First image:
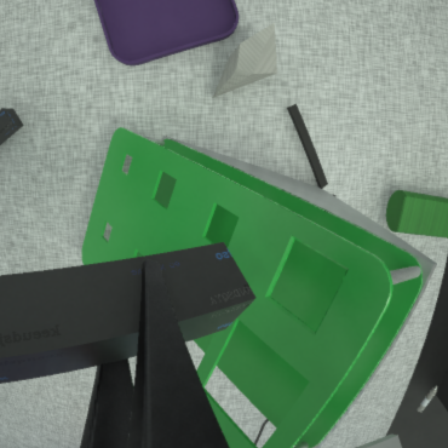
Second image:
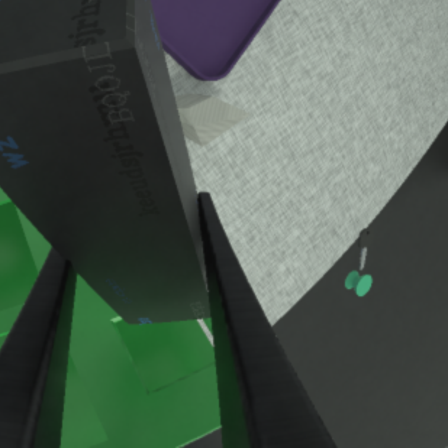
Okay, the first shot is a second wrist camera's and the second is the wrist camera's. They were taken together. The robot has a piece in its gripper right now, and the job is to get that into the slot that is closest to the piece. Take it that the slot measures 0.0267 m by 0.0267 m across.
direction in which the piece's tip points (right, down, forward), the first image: [0.90, -0.06, 0.44]
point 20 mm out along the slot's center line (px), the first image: (272, 288)
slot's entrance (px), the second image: (169, 339)
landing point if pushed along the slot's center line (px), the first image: (296, 280)
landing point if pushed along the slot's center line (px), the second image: (163, 329)
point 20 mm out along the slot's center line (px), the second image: (173, 320)
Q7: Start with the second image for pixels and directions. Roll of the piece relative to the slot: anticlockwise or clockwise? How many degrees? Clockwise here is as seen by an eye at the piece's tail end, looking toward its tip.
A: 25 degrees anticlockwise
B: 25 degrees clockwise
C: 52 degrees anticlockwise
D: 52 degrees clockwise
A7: B
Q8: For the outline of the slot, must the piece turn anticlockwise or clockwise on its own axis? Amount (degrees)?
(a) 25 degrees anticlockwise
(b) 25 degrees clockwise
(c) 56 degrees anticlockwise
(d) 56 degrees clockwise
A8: a
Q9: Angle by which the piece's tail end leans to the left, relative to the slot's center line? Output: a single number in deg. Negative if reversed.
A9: 12
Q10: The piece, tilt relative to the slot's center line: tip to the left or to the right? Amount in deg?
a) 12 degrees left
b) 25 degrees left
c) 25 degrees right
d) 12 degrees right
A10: d
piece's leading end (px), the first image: (226, 286)
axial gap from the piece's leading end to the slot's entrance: 3.95 cm
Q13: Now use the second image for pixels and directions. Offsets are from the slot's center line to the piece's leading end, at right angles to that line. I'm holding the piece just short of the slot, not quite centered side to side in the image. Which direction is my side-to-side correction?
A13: Rightward.
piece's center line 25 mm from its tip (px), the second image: (149, 242)
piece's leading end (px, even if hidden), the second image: (170, 283)
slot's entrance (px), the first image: (303, 284)
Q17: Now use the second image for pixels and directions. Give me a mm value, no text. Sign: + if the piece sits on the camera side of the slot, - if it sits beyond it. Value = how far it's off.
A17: -2.9
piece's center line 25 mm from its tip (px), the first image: (155, 304)
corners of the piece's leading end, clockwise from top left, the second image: (132, 252), (206, 244), (212, 315), (131, 322)
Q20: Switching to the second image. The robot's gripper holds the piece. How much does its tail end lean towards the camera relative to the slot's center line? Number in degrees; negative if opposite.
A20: 6
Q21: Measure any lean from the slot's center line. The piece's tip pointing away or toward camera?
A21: away
